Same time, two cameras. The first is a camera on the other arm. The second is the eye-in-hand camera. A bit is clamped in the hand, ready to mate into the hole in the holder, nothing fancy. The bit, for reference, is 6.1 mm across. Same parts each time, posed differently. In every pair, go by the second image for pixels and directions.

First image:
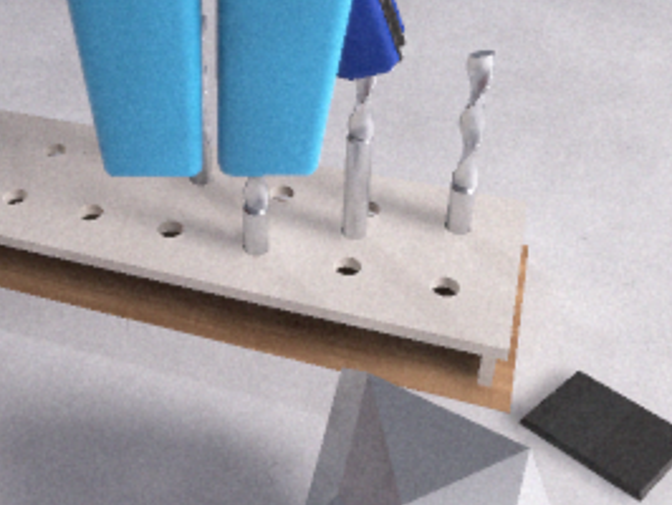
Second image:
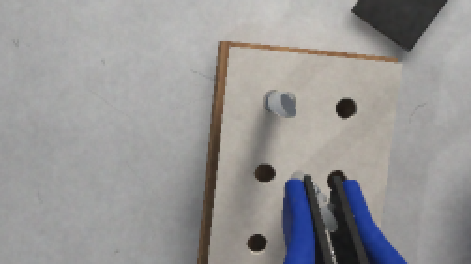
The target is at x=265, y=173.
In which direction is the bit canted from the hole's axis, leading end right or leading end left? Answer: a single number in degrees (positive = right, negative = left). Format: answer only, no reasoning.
+0.8
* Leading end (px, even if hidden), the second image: x=299, y=180

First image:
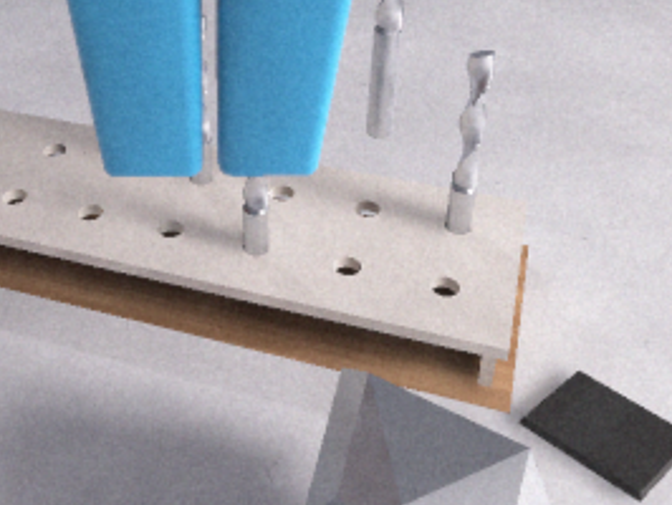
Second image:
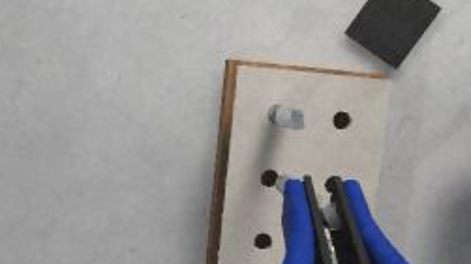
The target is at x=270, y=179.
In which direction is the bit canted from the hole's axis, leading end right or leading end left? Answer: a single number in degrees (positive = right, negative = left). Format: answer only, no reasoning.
-2.0
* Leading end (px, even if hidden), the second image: x=284, y=183

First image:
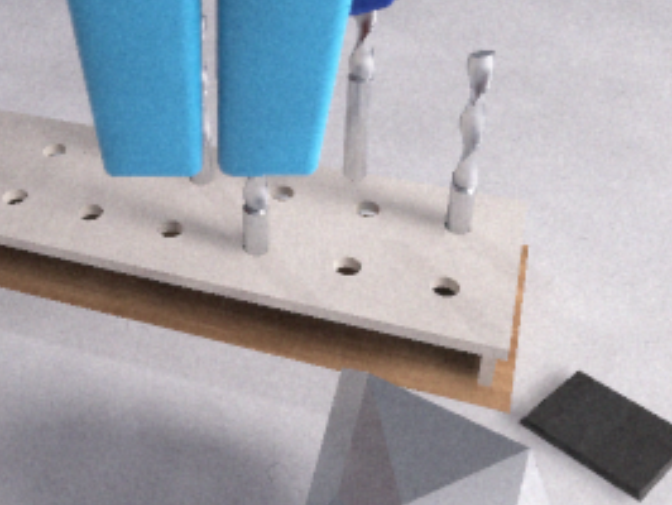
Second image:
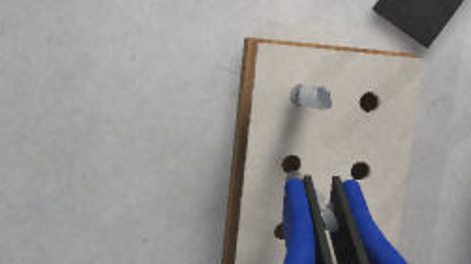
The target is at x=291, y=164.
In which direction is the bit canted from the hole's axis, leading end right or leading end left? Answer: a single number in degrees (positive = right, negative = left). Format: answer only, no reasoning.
0.0
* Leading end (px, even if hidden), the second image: x=294, y=180

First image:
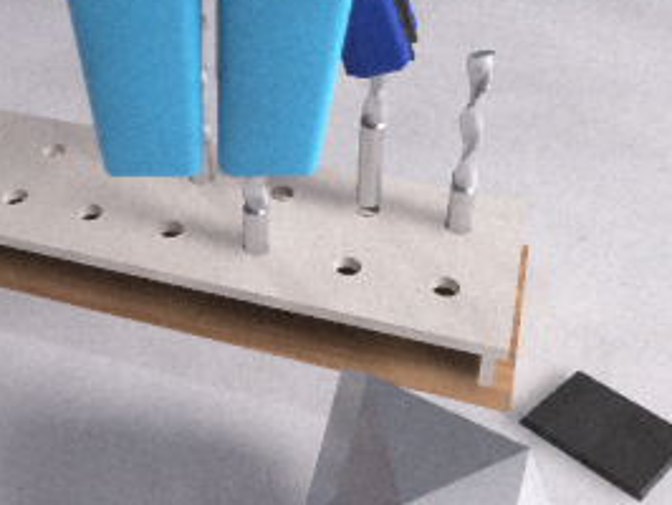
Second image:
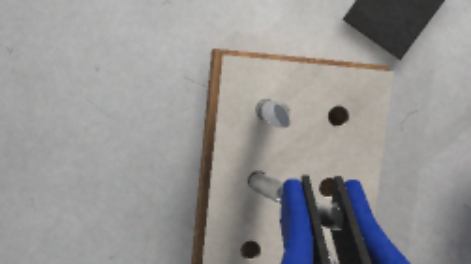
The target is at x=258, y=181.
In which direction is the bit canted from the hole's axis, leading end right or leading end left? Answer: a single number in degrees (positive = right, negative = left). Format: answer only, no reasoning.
-11.9
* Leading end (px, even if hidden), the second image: x=258, y=182

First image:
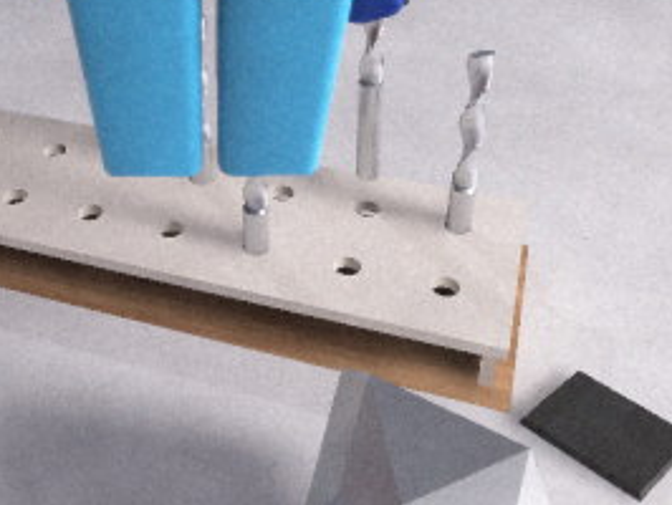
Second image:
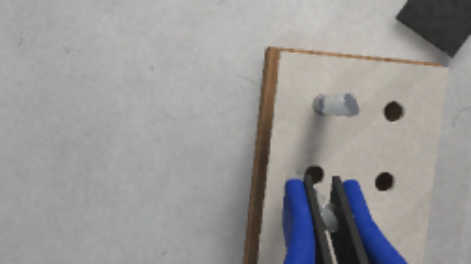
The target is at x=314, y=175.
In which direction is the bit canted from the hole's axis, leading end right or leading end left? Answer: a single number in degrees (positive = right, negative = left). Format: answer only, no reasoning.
-0.9
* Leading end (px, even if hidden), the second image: x=294, y=180
